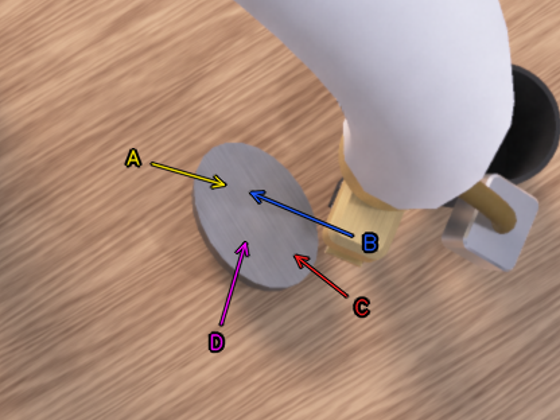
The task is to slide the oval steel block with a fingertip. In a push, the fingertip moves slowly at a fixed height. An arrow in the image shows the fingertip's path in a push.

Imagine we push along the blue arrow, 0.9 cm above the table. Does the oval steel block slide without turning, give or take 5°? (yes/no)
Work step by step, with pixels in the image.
The push goes from (352, 235) to (251, 193).
In the image, it goes mostly left.
The center of mass is at (253, 218).
The push's line passes above the center of mass.
Pushing left, above the center of mass, turns it counterclockwise.
Answer: no
